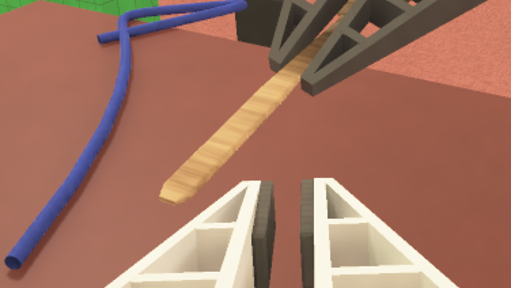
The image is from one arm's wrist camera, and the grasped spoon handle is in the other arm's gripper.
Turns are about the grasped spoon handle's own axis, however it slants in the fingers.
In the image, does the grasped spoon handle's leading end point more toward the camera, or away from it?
Toward
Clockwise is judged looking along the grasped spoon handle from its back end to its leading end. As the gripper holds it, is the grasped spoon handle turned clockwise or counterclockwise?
Clockwise
